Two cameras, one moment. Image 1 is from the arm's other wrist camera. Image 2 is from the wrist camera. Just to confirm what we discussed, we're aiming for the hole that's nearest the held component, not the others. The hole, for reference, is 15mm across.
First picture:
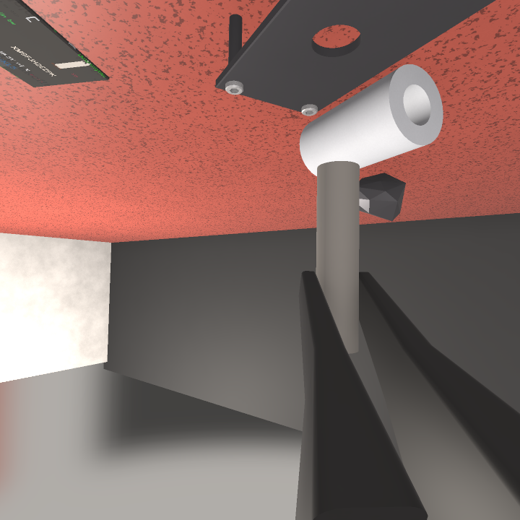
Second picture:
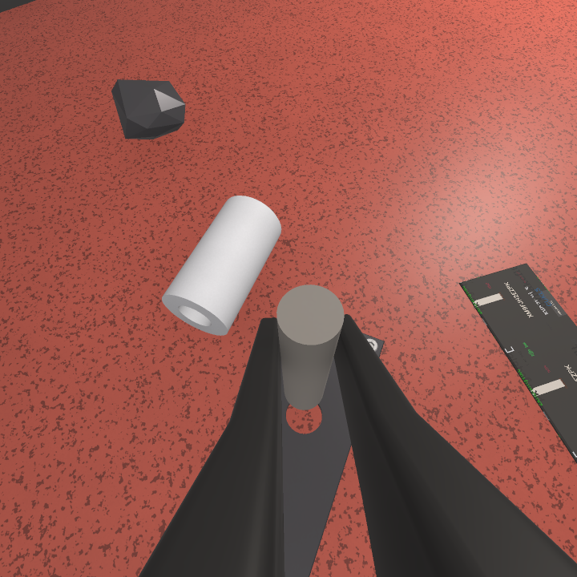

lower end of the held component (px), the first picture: [338, 167]
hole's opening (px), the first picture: [336, 42]
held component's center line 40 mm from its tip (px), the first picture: [337, 301]
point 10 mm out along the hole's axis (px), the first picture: [335, 74]
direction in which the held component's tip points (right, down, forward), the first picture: [0.02, -1.00, 0.04]
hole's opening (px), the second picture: [304, 414]
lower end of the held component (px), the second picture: [303, 389]
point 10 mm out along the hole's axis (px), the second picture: [304, 409]
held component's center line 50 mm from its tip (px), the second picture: [309, 322]
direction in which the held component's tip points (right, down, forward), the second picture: [0.03, 0.49, 0.87]
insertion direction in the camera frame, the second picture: [0.03, 0.50, 0.87]
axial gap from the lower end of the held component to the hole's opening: 38.6 mm
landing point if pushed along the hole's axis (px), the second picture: [301, 414]
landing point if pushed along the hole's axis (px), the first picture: [339, 42]
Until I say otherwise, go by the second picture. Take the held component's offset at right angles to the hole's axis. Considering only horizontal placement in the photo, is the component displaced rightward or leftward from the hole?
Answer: It's displaced leftward.
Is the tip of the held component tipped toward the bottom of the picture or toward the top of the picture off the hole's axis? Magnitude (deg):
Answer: 0°
